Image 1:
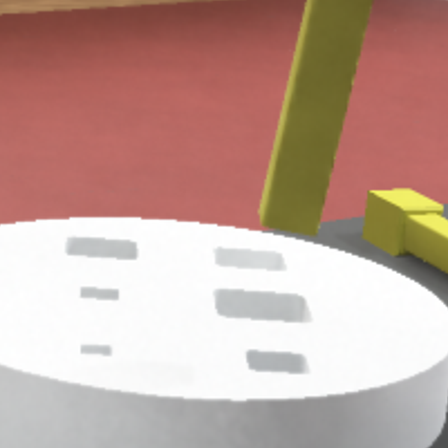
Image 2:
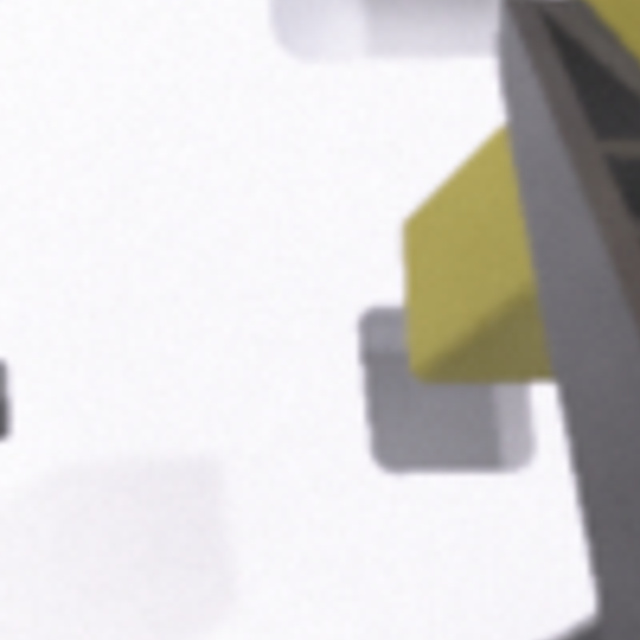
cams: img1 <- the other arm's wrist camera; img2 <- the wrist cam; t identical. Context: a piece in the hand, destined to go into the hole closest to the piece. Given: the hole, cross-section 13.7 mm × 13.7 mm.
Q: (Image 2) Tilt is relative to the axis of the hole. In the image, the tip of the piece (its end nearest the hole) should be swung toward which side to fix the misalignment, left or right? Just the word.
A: right
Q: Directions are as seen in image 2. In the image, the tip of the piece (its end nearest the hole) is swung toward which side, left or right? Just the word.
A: left
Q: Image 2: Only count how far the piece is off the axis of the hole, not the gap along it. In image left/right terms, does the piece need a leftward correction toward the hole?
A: No
